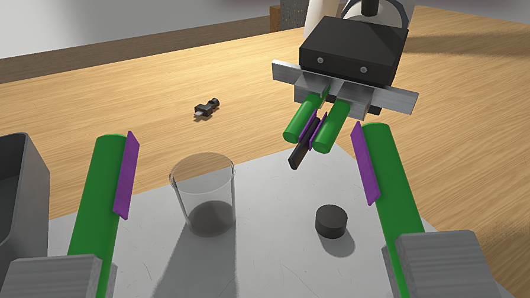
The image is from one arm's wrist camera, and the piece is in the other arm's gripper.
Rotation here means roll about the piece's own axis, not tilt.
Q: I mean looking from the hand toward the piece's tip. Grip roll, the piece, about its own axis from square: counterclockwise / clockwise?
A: clockwise
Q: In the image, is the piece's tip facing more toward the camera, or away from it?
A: toward
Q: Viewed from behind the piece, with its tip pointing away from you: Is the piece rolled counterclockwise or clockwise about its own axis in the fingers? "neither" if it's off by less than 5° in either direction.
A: clockwise
